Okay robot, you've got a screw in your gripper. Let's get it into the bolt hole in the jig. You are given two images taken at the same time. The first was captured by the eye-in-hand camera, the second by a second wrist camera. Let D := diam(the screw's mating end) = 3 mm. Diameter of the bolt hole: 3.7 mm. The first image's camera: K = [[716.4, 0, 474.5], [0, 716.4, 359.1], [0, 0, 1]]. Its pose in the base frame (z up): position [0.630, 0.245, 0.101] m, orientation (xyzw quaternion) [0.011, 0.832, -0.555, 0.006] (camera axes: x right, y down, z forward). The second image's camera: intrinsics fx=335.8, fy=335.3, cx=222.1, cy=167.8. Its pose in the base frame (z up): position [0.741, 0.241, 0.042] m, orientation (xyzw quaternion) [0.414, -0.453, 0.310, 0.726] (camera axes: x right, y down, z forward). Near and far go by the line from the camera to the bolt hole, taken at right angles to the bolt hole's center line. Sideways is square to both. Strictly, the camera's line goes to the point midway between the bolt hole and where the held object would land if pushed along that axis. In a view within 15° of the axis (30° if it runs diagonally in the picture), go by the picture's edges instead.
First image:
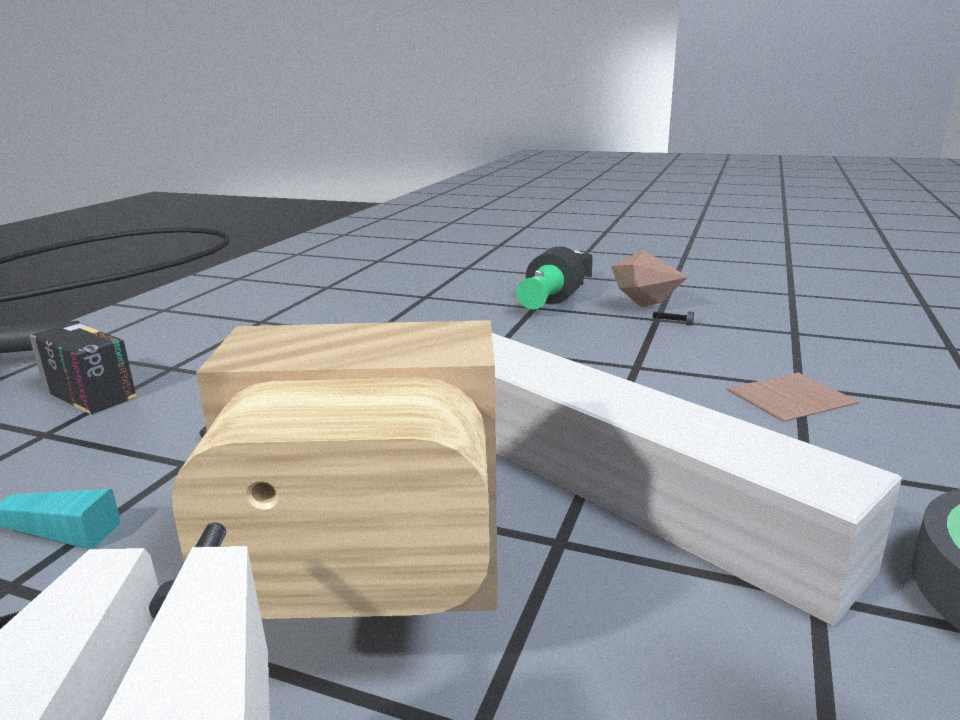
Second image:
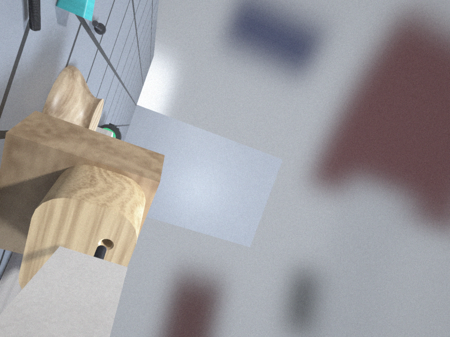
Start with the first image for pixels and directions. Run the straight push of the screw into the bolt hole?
No. Move the screw 3.6 mm to the right and 3.0 mm nearer to the camera. Then slide it straight in.
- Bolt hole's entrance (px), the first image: [262, 495]
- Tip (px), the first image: [216, 530]
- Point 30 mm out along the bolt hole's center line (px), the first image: [191, 646]
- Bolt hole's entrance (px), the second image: [106, 244]
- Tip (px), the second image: [101, 248]
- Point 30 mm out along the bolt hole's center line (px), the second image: [77, 325]
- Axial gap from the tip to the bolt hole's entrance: 7.3 mm
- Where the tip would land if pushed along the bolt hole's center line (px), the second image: [107, 233]
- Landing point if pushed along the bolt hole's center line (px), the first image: [232, 500]
